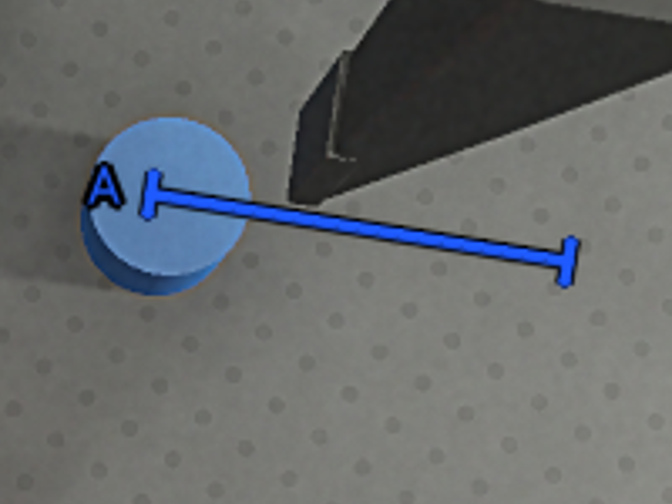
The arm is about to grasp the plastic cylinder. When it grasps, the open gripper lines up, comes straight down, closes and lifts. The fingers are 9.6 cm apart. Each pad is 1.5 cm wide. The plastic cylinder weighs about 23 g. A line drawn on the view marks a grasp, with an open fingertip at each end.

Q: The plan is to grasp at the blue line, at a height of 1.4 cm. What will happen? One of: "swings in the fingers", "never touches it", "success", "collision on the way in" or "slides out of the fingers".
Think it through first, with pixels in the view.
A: Open fingertips: [150, 194] and [567, 261]
Way in: a finger hits the plastic cylinder at [125, 214].
Answer: collision on the way in
